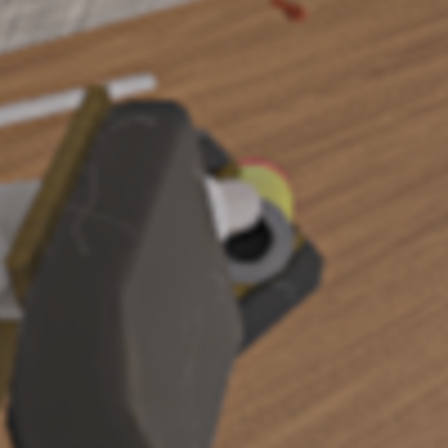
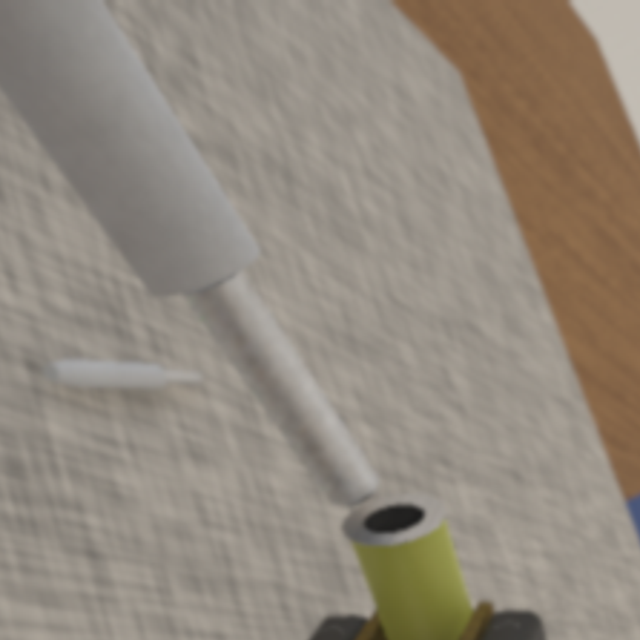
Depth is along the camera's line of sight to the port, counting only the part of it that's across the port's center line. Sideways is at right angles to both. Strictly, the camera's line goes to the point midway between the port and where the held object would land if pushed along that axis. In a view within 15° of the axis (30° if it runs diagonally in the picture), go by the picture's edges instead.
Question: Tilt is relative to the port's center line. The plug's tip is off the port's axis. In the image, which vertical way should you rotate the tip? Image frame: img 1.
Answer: Up
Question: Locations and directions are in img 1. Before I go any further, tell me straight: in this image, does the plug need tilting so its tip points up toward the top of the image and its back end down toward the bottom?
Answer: Yes
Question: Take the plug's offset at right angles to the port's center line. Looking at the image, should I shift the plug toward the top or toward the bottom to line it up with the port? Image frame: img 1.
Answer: Shift it toward the bottom of the image.
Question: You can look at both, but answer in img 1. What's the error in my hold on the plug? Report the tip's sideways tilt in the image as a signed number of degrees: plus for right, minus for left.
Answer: 11°
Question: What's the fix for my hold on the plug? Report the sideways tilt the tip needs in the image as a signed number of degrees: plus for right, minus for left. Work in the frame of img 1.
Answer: -11°
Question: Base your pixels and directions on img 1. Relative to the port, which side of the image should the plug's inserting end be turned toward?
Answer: Left
